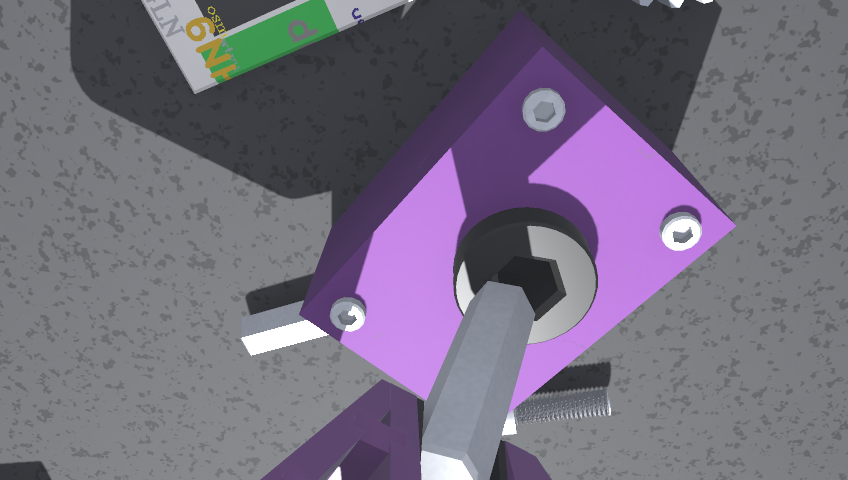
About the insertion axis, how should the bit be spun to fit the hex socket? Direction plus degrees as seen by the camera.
CW 8°

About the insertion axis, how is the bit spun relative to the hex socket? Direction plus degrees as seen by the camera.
CCW 8°

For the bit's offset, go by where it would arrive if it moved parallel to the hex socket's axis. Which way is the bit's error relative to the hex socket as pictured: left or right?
Left

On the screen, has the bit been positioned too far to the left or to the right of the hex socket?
It has been positioned too far to the left.

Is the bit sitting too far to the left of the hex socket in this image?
Yes

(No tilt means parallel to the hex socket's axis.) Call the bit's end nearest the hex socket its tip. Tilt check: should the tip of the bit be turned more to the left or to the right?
left

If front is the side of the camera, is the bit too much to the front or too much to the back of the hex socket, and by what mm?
Too much to the back, 1.1 mm.
